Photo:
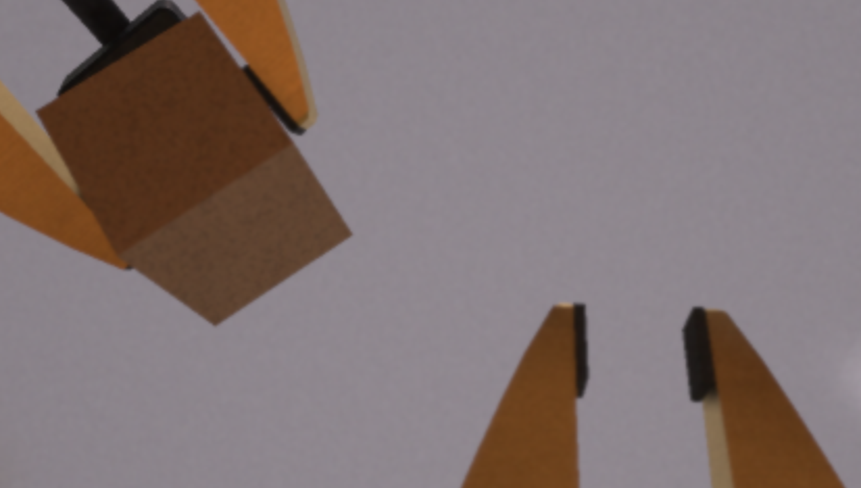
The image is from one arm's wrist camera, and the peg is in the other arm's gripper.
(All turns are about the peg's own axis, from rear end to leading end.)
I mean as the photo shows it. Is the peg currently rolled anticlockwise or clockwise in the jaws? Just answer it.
clockwise
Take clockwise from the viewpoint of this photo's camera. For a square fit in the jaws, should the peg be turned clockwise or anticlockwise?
anticlockwise
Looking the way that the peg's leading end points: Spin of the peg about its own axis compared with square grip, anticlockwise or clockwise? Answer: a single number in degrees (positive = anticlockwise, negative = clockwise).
12
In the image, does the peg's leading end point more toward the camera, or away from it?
toward
